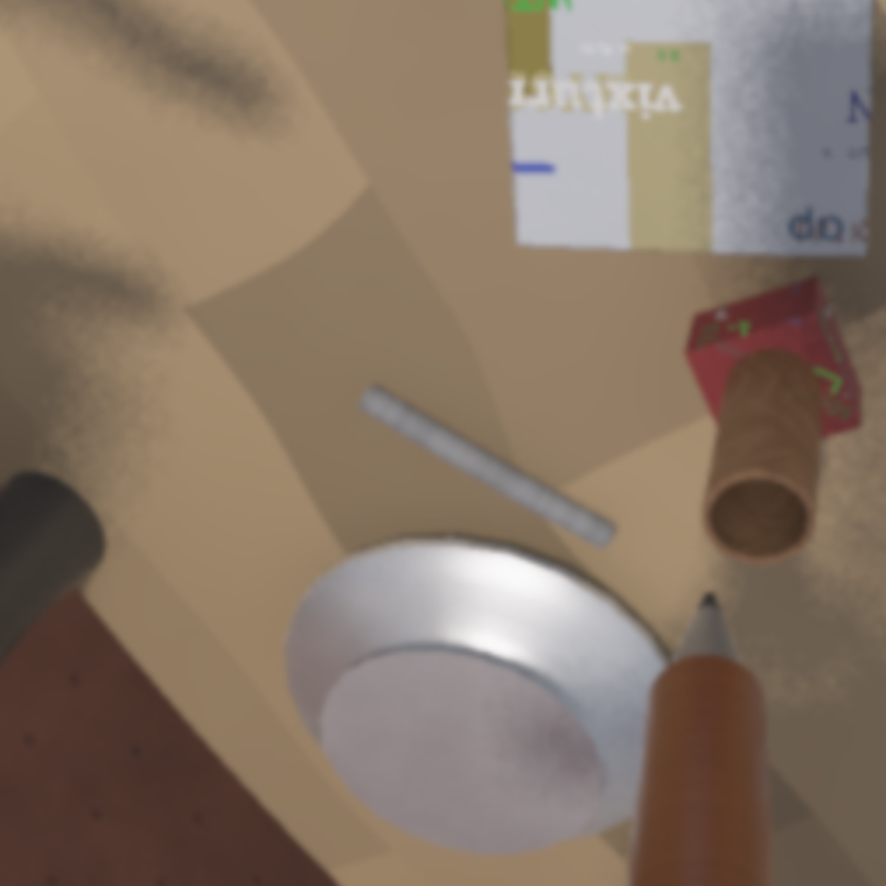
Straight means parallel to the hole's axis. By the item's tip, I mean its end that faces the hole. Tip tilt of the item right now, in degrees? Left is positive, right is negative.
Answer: +3°
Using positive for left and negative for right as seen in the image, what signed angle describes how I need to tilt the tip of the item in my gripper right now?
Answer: -3°
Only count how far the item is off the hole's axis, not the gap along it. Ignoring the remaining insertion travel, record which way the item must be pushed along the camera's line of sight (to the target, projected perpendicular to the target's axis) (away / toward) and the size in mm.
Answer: Toward, 3 mm
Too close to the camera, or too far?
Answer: Too far.
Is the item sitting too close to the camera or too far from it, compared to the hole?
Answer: Too far
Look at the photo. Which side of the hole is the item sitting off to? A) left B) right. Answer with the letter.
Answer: A
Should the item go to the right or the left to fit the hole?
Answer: It should go to the right.
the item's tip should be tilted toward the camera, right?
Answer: yes
